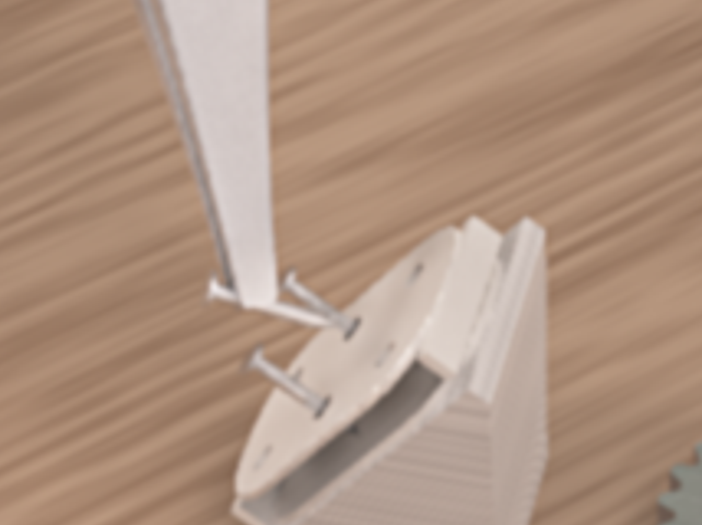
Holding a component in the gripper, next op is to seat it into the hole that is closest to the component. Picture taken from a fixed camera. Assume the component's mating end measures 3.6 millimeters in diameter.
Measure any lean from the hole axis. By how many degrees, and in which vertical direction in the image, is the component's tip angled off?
18.8° up
